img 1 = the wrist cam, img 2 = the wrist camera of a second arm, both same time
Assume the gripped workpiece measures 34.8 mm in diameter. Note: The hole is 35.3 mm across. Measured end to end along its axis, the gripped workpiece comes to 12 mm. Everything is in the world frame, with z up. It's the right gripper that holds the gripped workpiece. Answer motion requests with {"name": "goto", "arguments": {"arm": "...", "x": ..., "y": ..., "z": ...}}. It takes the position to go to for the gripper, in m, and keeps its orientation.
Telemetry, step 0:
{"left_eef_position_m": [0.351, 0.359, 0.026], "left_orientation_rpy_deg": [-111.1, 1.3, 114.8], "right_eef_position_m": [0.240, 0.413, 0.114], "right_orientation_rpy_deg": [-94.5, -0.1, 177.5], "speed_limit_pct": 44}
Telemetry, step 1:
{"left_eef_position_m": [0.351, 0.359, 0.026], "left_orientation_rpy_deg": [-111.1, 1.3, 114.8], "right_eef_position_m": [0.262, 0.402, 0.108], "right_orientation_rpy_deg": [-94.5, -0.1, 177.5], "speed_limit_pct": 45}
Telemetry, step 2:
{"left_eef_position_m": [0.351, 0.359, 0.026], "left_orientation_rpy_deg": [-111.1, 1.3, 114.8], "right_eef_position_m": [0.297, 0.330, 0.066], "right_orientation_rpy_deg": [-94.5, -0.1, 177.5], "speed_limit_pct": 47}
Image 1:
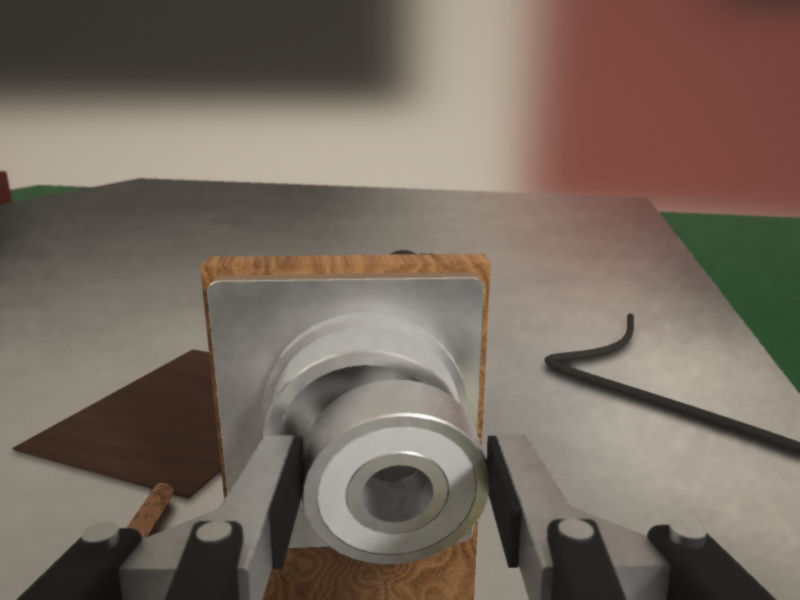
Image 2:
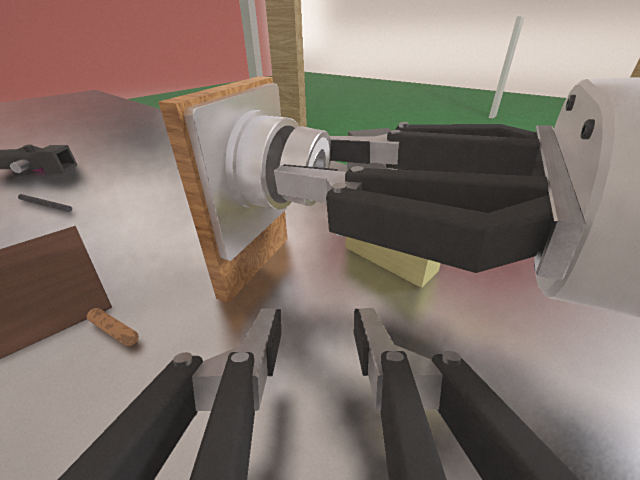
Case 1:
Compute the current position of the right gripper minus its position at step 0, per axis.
[0.057, -0.083, -0.048]
